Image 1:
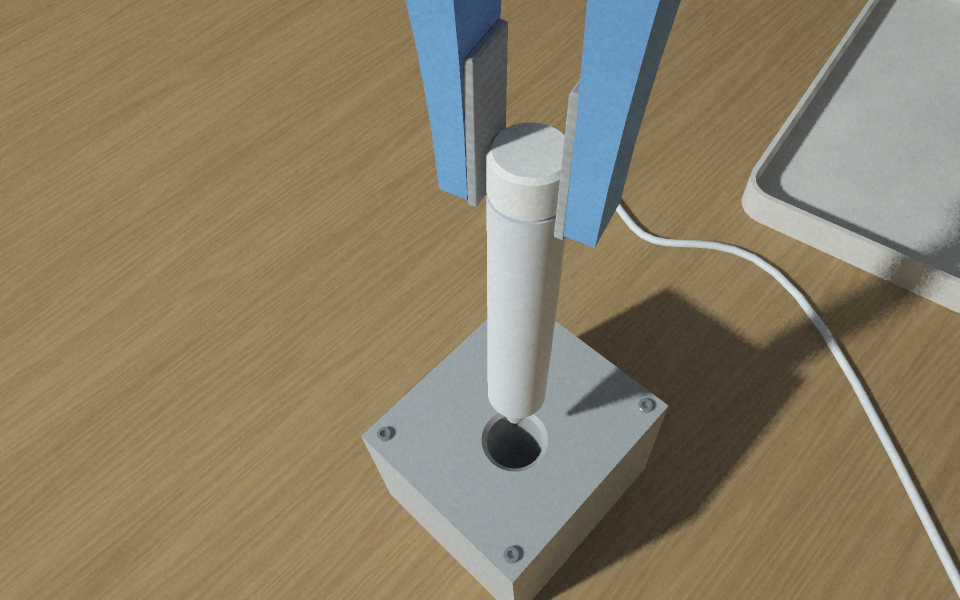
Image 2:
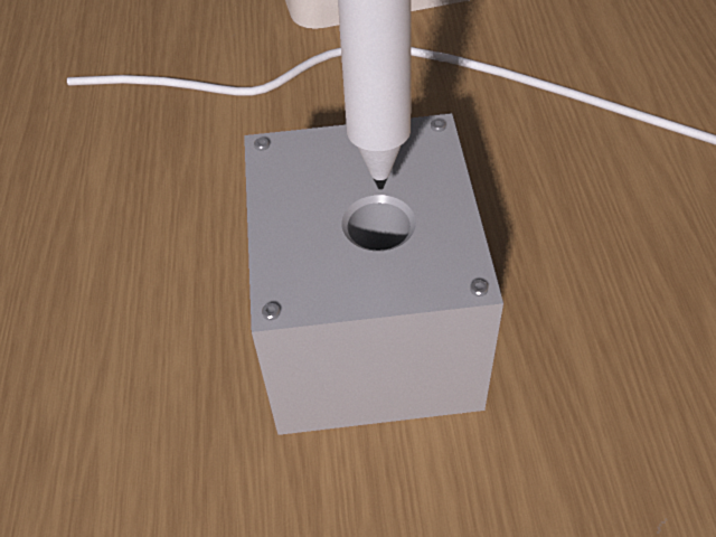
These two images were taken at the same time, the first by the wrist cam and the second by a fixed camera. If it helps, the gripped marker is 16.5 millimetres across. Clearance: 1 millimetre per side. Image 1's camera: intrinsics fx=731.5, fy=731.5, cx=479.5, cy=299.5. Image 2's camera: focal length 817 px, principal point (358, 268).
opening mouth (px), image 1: (514, 439)
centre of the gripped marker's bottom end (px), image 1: (514, 423)
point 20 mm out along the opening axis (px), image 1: (513, 414)
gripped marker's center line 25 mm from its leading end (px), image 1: (517, 384)
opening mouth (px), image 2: (378, 222)
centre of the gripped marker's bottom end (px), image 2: (380, 187)
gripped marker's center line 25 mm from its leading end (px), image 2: (378, 115)
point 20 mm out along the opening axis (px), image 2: (377, 174)
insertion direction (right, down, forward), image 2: [0.04, 0.61, 0.79]
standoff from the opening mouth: 15.0 mm
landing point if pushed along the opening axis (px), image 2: (381, 223)
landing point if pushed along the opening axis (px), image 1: (515, 442)
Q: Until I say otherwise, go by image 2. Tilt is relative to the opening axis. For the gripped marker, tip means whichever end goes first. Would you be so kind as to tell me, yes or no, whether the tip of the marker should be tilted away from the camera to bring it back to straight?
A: Yes
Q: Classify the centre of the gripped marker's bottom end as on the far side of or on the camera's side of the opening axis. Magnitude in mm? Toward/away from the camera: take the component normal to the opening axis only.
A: 0.4 mm to the camera's side
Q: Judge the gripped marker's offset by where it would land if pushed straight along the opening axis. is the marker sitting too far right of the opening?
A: yes
